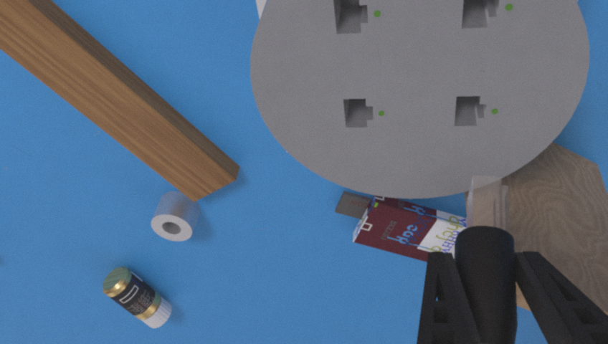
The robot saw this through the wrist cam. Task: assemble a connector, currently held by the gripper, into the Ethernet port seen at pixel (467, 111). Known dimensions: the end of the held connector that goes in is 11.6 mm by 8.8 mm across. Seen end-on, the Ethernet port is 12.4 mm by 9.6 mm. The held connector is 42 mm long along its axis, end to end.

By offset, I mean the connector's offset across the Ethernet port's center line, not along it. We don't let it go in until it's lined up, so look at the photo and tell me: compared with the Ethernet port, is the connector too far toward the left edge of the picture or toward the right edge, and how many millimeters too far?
Toward the right edge, 1.9 mm
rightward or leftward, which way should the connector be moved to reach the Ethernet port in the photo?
leftward
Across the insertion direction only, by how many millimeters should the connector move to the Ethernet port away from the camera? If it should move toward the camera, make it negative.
+14.0 mm
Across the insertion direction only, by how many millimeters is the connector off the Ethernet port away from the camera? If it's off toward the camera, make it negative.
-14.0 mm
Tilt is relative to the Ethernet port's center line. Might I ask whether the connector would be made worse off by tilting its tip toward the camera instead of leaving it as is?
Yes
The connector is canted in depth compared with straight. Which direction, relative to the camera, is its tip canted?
Toward the camera
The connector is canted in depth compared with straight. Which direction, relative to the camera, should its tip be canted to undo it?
Away from the camera
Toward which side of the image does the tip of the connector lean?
Right
